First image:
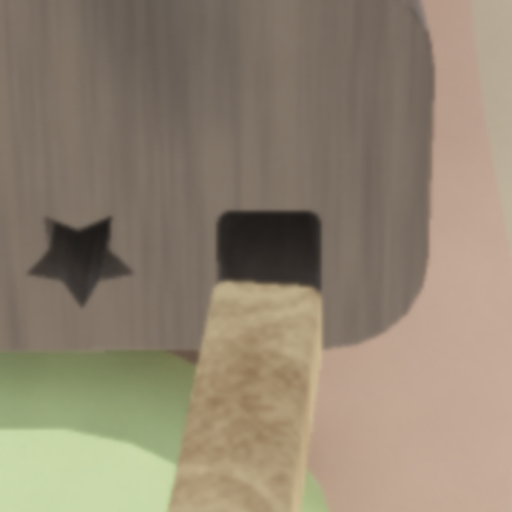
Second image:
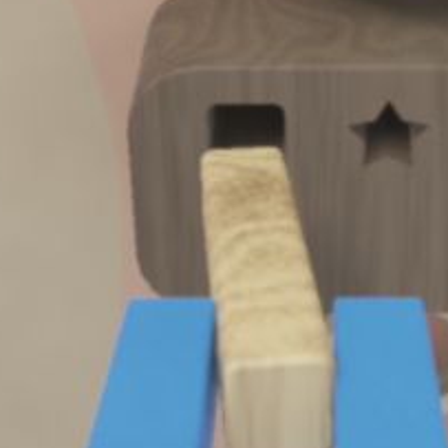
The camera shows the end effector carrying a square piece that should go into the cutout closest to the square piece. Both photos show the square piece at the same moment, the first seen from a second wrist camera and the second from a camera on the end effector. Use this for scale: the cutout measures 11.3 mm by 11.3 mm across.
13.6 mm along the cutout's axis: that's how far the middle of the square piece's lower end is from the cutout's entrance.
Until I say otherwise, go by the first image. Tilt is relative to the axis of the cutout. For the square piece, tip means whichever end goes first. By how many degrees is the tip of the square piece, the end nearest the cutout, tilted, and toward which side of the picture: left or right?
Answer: 7° to the right

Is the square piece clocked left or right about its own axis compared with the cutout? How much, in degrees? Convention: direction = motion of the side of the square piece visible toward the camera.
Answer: 0°

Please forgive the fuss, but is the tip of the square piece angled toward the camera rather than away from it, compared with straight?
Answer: Yes

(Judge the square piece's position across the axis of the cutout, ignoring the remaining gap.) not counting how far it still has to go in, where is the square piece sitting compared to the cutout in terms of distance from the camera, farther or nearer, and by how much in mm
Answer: farther, 0.7 mm
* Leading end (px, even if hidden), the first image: (268, 322)
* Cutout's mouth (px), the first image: (269, 257)
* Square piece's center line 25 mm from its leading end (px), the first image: (237, 496)
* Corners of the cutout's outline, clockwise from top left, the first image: (216, 210), (321, 209), (320, 303), (217, 304)
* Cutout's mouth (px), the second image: (246, 137)
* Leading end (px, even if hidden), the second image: (242, 185)
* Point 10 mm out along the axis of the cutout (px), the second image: (243, 175)
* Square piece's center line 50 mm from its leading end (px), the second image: (272, 357)
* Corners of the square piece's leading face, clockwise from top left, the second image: (206, 153), (277, 150), (278, 216), (208, 220)
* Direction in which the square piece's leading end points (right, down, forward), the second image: [-0.11, -0.24, 0.96]
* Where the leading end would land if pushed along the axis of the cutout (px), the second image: (247, 133)
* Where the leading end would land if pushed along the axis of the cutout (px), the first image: (267, 263)

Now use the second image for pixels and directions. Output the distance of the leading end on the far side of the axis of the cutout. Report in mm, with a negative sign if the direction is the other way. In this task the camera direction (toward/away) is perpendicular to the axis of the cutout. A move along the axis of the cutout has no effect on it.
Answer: -0.7

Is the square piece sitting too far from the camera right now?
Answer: No

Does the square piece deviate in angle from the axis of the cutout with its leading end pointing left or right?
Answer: Left
